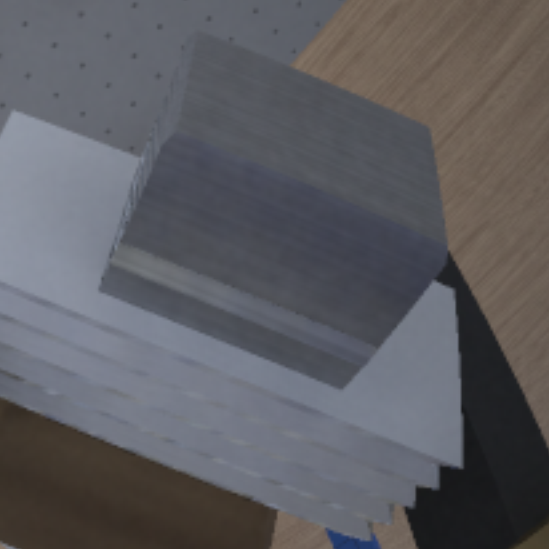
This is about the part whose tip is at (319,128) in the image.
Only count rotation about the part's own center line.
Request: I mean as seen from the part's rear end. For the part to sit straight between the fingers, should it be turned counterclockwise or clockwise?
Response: Clockwise
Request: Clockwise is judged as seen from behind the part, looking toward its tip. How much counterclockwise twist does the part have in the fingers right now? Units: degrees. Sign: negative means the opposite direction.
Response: 29
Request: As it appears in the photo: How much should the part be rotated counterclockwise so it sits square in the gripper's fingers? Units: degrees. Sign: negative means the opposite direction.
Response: 29
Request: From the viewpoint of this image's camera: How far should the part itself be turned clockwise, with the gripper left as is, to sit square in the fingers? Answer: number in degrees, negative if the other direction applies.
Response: -29
